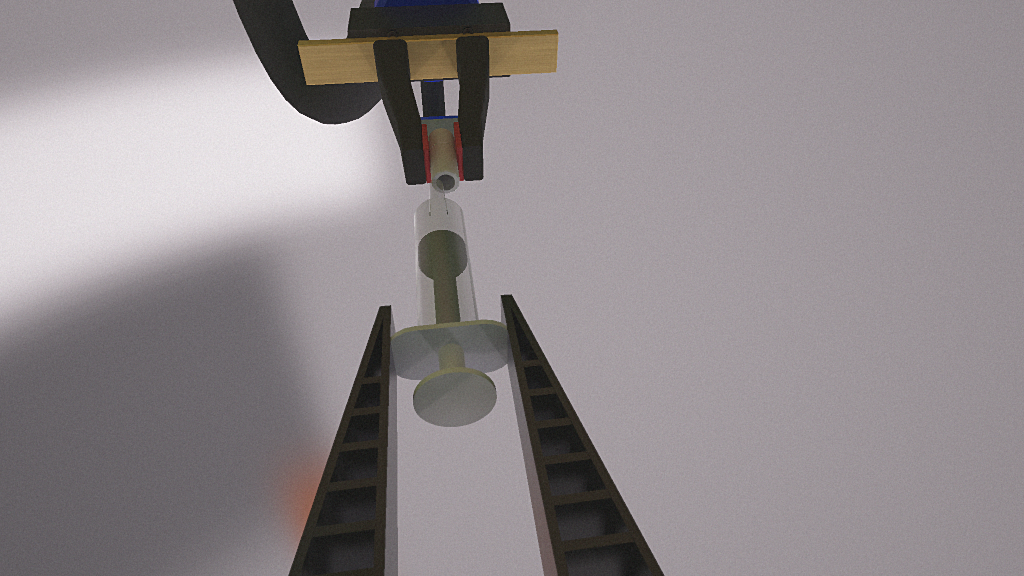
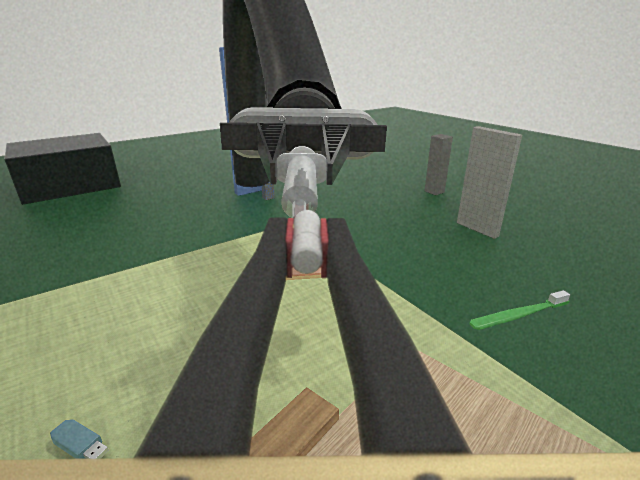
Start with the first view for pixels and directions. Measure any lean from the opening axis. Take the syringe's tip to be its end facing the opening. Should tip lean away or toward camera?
toward
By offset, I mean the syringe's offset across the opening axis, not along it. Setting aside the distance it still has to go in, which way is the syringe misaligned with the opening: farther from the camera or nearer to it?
Nearer
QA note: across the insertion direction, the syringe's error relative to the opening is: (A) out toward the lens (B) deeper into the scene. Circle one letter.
A
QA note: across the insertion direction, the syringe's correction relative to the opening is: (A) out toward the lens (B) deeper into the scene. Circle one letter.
B
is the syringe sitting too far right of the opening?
no
